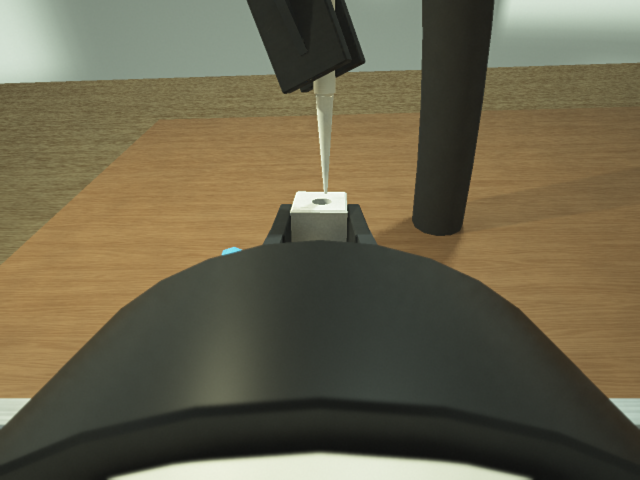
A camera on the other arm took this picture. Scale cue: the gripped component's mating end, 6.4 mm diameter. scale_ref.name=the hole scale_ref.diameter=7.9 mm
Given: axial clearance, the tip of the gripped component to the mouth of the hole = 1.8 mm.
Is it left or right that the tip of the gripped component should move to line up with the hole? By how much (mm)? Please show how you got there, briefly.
Leading end at (325, 193), hole at (321, 201)
Gap along the axis ≈ 1.8 mm
Pushed straight in, it lands at (325, 197)
Its miss has a component of 3.9 px right
Scale that way ≈ 2.55 px/mm
Offset = 3.9 / 2.55 = 1.5 mm
So: Left, 1.5 mm
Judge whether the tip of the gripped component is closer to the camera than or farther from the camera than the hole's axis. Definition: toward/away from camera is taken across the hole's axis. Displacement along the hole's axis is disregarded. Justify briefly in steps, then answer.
Leading end at (325, 193), hole at (321, 201)
Gap along the axis ≈ 1.8 mm
Pushed straight in, it lands at (325, 197)
Its miss has a component of 3.7 px farther from the camera
Scale that way ≈ 0.82 px/mm
Offset = 3.7 / 0.82 = 4.5 mm
So: Farther
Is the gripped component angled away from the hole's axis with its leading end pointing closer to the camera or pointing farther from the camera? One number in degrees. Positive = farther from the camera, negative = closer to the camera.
+1
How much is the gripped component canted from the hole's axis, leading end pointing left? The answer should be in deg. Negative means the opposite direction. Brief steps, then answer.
Leading end at (325, 193)
30 mm back along its center line: (324, 114)
If it were straight, that would be at (325, 114)
The difference has a component of 1.0 px left
At about 2.74 px/mm, that's 1.0 / 2.74 = 0.4 mm
Its back end leans asin(0.4 / 30) = 1° that way, so its leading end points right
So: -1
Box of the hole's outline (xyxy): [311, 198, 331, 204]
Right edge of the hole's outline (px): (332, 201)
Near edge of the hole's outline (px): (321, 204)
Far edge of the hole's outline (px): (321, 198)
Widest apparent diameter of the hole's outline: 20 px
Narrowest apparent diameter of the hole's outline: 7 px
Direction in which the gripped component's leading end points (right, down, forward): [0.02, 0.91, 0.42]
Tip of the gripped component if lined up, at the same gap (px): (321, 197)
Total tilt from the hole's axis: 1°
